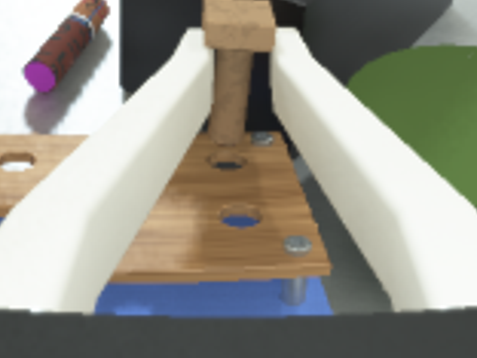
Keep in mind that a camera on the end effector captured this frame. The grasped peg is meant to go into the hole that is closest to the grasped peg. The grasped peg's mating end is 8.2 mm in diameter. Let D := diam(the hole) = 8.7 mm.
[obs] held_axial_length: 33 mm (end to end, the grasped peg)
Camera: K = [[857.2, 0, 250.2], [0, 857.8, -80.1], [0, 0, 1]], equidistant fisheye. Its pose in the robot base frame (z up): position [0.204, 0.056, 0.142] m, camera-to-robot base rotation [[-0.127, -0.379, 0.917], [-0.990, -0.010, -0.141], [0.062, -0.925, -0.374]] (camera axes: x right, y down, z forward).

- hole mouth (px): [227, 159]
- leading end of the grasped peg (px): [225, 140]
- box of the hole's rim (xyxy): [207, 151, 246, 169]
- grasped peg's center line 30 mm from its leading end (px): [238, 22]
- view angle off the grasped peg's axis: 59 degrees
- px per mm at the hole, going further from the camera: 2.1
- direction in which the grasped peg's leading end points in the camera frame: [-0.10, 0.96, 0.27]
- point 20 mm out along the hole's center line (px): [229, 78]
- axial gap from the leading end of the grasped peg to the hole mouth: 1.9 mm
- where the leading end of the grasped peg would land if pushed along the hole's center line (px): [224, 147]

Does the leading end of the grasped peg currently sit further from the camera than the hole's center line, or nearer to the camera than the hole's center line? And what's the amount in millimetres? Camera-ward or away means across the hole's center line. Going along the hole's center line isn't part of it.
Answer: further, 6.0 mm

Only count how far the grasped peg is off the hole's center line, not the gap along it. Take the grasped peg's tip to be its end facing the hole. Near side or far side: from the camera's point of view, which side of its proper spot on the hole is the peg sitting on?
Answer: Far side

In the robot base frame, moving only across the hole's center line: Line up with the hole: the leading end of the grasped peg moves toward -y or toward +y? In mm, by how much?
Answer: +y, 0.2 mm

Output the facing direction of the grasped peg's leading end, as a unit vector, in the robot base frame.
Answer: [-0.10, 0.06, -0.99]

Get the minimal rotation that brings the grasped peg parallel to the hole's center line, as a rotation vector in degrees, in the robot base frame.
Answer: [-3, 4, 1]

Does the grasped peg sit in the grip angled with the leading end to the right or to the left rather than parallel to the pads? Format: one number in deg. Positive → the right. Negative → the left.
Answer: -6
